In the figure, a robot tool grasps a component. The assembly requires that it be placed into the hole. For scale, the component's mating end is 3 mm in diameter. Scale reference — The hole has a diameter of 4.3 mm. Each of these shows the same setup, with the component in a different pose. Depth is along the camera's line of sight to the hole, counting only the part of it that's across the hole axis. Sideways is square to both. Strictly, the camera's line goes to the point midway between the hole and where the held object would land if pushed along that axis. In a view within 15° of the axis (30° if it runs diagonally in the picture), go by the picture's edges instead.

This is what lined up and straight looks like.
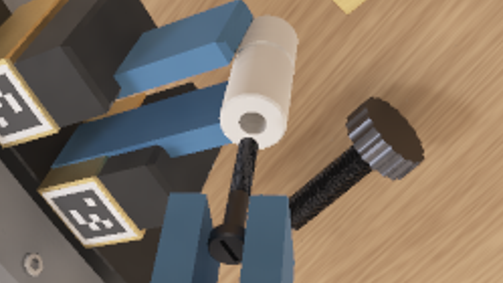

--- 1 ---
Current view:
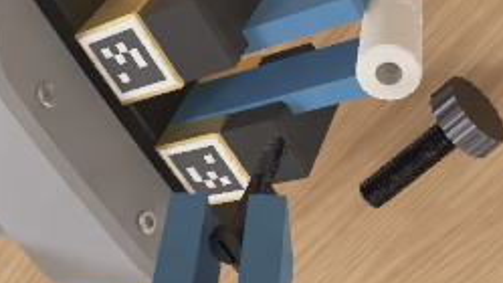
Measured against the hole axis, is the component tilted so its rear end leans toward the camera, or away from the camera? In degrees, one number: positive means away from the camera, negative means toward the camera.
3
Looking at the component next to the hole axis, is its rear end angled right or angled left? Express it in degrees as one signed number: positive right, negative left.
-8
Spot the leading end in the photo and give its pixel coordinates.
(279, 143)
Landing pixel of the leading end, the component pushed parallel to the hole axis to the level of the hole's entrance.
(293, 89)
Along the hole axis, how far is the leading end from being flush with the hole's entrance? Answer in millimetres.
14.3 mm

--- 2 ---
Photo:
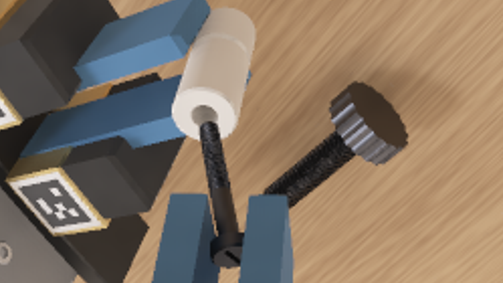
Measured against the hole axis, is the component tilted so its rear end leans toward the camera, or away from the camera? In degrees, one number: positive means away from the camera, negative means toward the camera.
7
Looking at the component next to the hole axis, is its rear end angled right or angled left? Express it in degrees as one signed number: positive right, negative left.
18
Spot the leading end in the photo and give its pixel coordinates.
(208, 127)
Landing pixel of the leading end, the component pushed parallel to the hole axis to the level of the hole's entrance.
(215, 99)
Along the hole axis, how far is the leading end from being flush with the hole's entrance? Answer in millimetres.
7.0 mm

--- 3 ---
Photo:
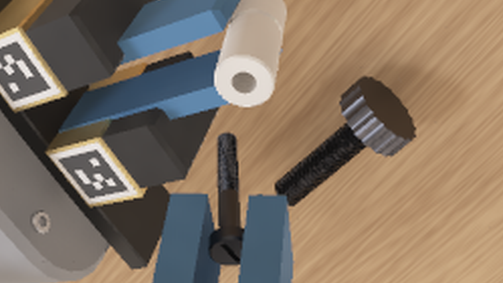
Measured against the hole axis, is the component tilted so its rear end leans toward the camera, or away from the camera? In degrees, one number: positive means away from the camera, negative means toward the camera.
1
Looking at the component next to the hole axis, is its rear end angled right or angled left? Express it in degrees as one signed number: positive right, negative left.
9
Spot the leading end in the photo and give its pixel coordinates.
(226, 139)
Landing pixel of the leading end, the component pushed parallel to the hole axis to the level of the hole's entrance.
(242, 70)
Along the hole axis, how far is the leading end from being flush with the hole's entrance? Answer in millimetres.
18.9 mm

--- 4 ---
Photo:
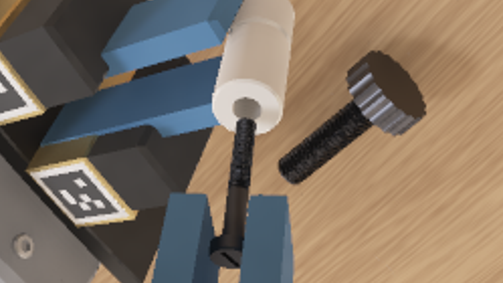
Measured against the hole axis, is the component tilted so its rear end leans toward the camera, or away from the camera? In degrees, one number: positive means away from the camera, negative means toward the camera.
11
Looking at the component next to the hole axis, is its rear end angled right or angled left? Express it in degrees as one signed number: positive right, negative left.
2
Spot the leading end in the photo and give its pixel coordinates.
(246, 123)
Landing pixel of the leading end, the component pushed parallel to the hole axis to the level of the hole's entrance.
(247, 116)
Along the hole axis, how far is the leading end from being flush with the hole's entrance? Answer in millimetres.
1.7 mm

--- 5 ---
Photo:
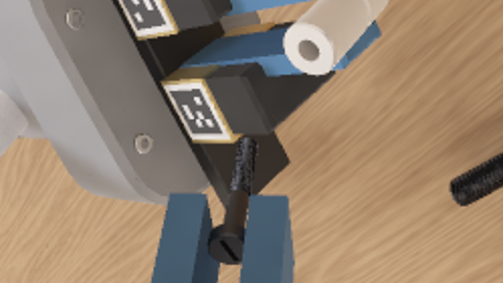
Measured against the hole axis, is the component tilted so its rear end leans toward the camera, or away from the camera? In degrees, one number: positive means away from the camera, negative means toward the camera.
-15
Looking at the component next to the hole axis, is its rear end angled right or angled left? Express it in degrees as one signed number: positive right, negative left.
18
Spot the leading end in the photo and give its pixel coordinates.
(248, 144)
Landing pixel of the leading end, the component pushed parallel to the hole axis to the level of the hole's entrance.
(329, 54)
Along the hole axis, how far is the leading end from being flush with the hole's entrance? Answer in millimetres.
27.8 mm

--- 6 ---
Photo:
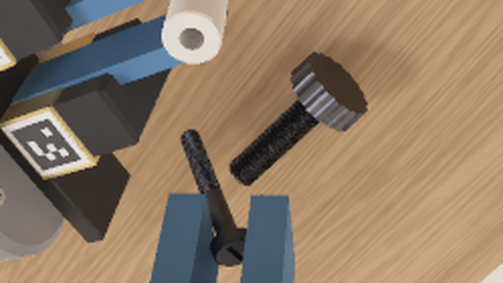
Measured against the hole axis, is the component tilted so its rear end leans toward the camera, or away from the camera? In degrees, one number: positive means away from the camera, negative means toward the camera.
2
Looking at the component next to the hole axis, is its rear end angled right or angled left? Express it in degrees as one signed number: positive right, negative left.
21
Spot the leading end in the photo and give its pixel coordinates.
(189, 136)
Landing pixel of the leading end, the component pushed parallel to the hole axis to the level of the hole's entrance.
(204, 49)
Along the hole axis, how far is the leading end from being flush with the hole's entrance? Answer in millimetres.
23.9 mm

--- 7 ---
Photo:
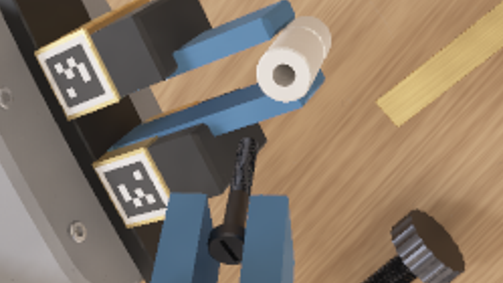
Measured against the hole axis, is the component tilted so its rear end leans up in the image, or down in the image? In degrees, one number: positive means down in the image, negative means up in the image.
14
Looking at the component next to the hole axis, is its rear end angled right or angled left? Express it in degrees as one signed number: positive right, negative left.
6
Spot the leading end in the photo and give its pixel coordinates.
(248, 144)
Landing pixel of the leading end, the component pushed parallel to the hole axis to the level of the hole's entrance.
(286, 83)
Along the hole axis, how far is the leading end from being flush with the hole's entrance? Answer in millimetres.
29.2 mm
